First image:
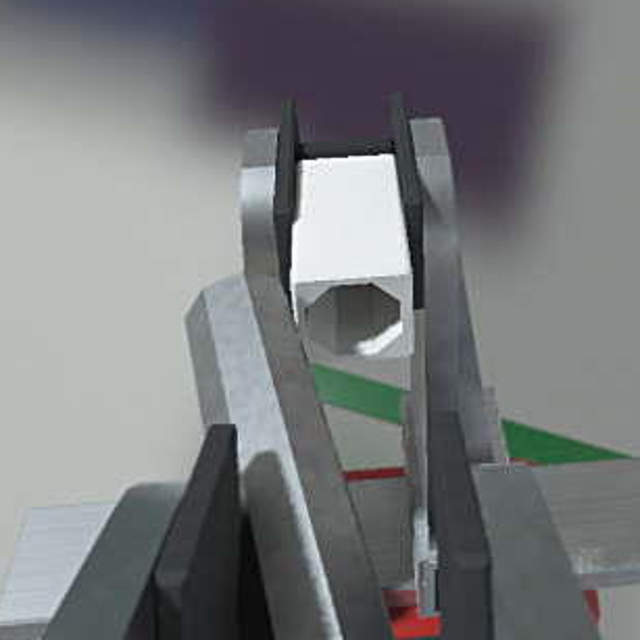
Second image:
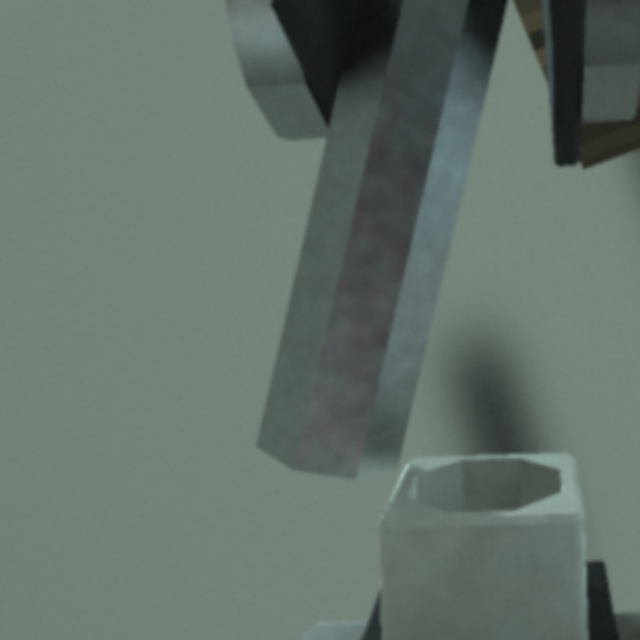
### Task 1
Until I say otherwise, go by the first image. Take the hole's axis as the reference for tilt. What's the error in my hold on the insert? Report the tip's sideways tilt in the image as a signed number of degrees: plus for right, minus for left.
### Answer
-16°

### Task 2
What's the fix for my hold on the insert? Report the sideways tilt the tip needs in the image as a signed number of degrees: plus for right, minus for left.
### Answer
16°

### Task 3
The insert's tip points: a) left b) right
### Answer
a

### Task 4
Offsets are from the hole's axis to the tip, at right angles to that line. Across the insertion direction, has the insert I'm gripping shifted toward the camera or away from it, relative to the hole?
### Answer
It has shifted toward the camera.

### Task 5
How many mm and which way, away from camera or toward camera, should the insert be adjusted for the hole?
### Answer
3.0 mm away from the camera.

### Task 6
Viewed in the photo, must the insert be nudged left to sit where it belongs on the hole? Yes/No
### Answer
No

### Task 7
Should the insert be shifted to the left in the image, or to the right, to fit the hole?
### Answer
It should be shifted to the right.
